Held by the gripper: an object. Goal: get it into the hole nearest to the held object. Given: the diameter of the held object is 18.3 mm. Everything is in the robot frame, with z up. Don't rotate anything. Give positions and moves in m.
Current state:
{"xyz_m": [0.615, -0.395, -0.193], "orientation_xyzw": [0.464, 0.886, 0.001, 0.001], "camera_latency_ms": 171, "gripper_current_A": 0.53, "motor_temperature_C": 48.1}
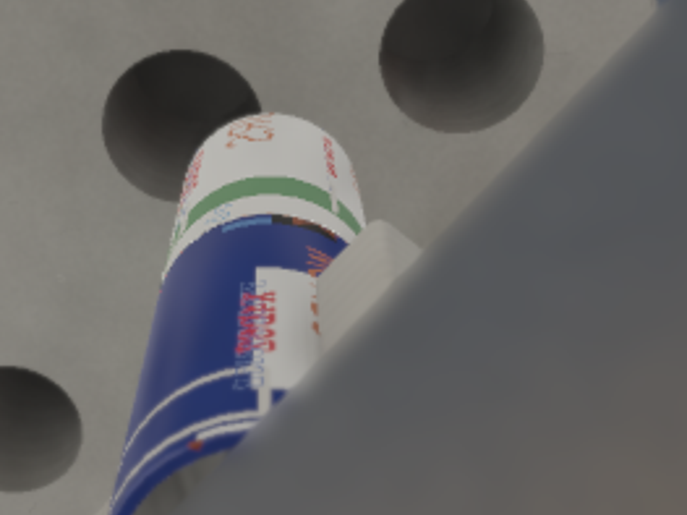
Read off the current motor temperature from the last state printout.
48.1 C
